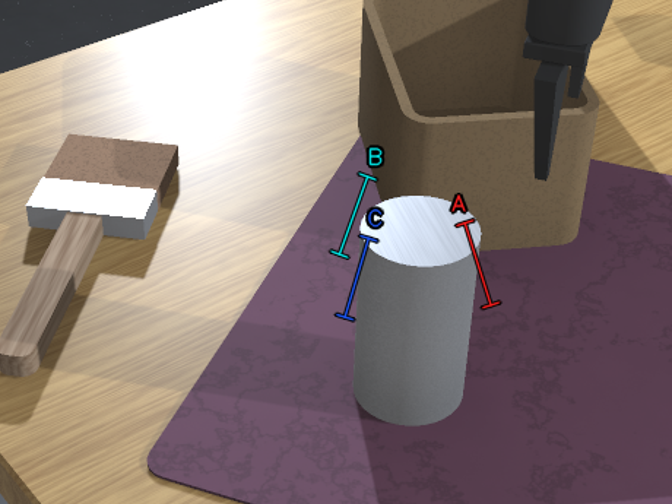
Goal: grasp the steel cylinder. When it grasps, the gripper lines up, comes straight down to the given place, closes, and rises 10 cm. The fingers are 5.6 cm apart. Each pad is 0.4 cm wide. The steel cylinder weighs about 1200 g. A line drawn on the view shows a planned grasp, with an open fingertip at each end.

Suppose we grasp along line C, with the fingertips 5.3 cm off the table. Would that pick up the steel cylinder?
No
